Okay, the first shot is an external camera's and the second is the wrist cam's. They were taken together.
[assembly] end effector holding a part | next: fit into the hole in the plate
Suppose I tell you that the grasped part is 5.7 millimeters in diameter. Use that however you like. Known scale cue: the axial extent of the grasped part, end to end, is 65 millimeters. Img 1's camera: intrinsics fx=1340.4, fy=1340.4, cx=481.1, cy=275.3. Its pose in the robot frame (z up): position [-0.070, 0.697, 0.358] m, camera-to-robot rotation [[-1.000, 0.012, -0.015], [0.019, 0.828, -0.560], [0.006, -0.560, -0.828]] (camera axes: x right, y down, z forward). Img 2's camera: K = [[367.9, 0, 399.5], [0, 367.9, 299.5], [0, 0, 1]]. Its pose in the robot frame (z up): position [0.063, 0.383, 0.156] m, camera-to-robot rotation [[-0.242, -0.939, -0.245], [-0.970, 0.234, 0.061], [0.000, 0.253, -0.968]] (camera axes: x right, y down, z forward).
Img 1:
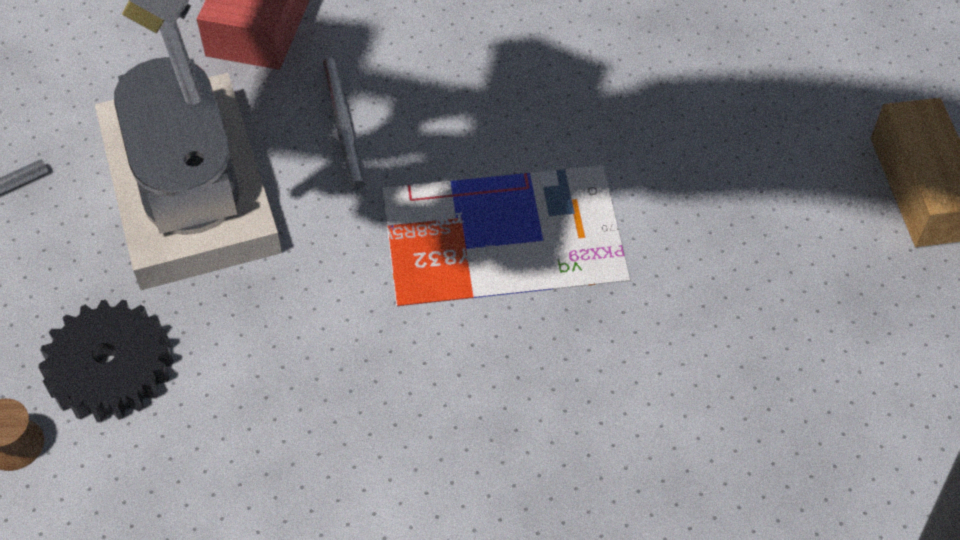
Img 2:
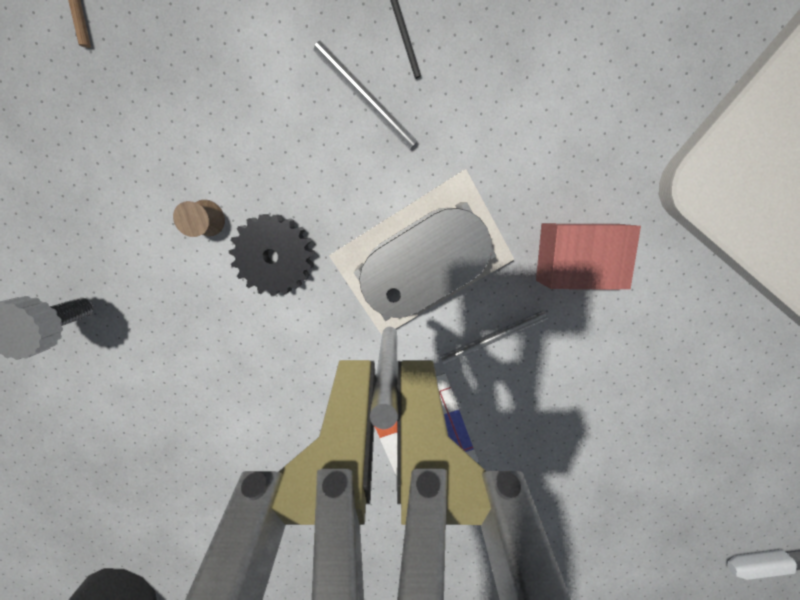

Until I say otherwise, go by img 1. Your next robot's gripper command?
Tilt the part's rear end 4° right and 3° to the near side, pivoting on its tip. Shift the part 5 mm left and 4 mm to the far side. Then guide it straight in.
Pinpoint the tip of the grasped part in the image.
[193, 98]
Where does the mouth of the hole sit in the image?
[194, 158]
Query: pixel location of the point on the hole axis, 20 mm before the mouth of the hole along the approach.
[183, 121]
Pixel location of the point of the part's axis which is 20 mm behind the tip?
[178, 54]
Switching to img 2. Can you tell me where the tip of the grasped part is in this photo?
[389, 333]
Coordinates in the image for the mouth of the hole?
[393, 295]
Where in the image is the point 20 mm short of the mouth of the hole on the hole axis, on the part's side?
[392, 307]
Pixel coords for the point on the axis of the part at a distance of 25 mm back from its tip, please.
[388, 354]
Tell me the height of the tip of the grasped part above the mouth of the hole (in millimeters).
35
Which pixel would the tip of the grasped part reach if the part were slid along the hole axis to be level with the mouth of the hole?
[391, 308]
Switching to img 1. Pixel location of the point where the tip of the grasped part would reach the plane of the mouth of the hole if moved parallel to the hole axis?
[210, 164]
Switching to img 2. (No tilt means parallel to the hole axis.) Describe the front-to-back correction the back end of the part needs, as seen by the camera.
Leaning away from the camera
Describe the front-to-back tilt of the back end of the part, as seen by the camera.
Leaning toward the camera
